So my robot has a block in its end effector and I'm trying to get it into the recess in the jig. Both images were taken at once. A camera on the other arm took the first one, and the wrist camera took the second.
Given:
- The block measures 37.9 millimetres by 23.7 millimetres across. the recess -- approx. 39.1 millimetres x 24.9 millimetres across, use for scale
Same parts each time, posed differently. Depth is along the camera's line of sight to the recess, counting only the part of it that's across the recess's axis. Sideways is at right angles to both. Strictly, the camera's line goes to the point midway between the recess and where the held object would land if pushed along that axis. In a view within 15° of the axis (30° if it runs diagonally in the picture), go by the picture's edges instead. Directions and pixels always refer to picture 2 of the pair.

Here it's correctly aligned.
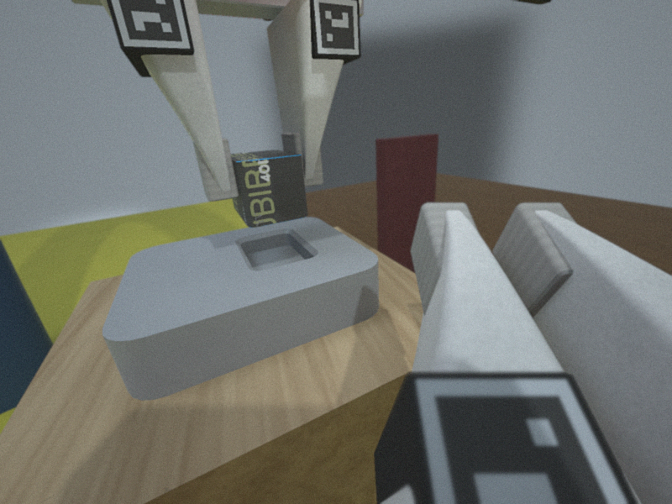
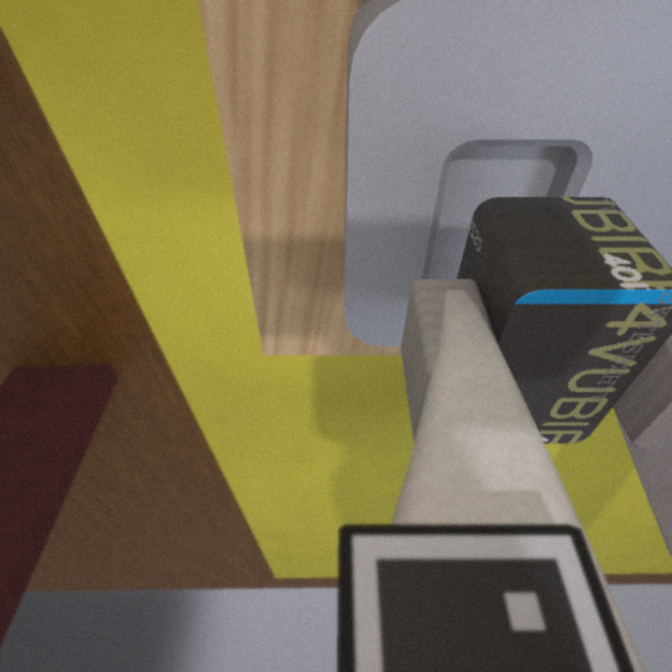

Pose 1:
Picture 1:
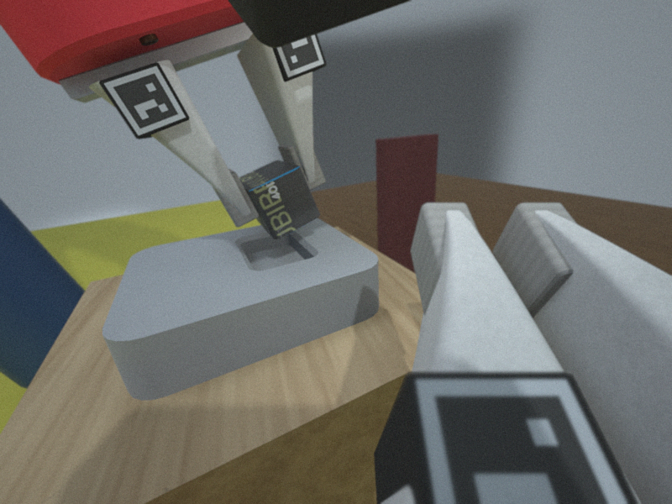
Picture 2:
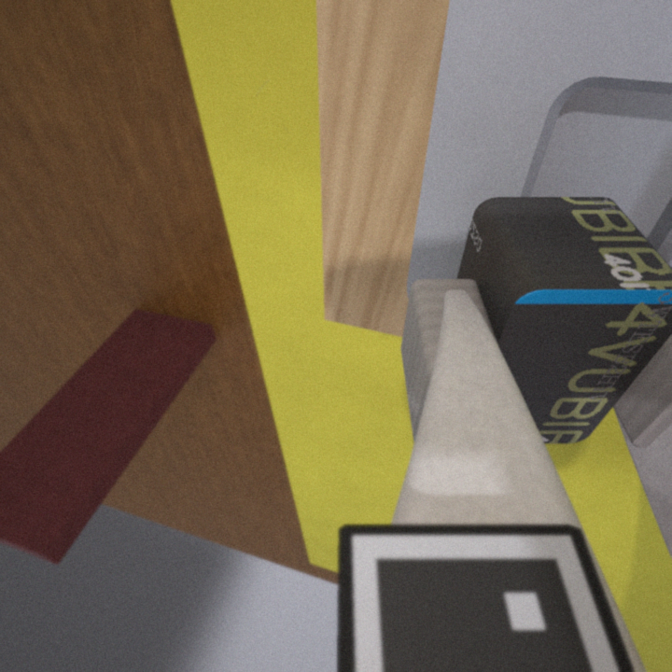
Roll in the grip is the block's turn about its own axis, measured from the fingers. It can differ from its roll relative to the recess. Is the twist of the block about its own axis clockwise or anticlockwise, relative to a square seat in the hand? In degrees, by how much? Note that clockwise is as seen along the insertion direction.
0°
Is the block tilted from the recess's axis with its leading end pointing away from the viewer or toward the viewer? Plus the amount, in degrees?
7° toward
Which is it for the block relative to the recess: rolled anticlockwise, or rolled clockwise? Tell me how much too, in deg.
0°
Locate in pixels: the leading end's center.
(515, 286)
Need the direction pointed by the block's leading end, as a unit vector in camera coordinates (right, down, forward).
[0.00, -0.72, 0.69]
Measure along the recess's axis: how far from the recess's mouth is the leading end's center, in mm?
7.9 mm
